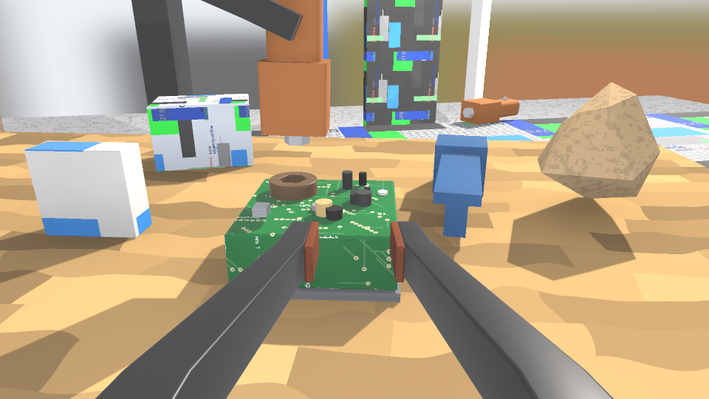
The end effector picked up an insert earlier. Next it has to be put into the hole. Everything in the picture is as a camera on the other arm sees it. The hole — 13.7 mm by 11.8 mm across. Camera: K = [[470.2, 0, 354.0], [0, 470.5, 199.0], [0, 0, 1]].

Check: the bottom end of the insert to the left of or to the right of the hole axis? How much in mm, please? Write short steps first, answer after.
Tip at [297, 143], hole at [293, 178]
Gap along the axis ≈ 18.0 mm
Pushed straight in, it lands at [298, 178]
Its miss has a component of 5.6 px right
Scale that way ≈ 2.04 px/mm
Offset = 5.6 / 2.04 = 2.7 mm
Answer: right, 2.7 mm

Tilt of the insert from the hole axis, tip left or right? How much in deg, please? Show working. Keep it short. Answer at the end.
Tip at [297, 143]
50 mm back along its center line: [294, 32]
If it were straight, that would be at [292, 32]
The difference has a component of 2.9 px right
At about 2.28 px/mm, that's 2.9 / 2.28 = 1.3 mm
Its back end leans asin(1.3 / 50) = 1° that way, so its tip points left
Answer: left, 1°
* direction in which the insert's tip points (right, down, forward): [-0.02, 0.93, 0.36]
